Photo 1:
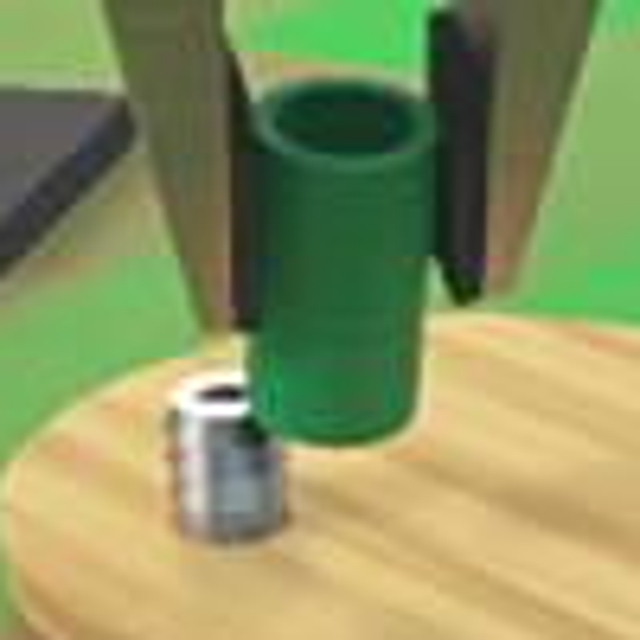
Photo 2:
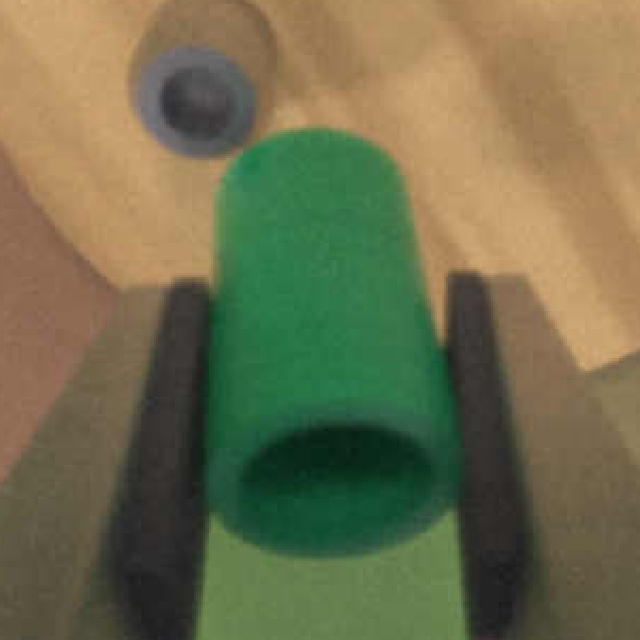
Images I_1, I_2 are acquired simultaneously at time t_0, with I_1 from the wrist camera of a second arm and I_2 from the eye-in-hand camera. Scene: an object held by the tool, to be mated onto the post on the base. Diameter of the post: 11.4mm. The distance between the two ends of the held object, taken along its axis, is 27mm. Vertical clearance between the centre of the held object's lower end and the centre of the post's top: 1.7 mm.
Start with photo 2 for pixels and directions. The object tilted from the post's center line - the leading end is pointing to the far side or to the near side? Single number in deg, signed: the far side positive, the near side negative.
-11
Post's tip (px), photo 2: [197, 104]
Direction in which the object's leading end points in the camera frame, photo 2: [-0.10, -0.69, 0.72]
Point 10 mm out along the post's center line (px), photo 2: [181, 157]
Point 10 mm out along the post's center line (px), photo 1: [217, 286]
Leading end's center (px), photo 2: [312, 208]

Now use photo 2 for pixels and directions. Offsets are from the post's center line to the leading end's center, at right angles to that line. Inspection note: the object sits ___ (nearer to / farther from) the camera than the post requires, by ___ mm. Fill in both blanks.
Farther from, 6.3 mm

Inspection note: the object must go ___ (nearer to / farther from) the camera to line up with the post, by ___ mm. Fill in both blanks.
Nearer to, 6.3 mm
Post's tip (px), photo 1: [224, 394]
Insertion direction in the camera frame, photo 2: [-0.05, -0.53, 0.84]
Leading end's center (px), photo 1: [331, 401]
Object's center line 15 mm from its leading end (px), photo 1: [339, 248]
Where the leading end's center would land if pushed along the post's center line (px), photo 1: [332, 419]
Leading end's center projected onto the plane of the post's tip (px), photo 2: [312, 198]
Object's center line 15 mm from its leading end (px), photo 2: [324, 344]

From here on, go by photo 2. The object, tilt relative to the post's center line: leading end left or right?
Left

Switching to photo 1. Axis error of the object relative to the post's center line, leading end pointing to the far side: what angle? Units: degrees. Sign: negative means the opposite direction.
11
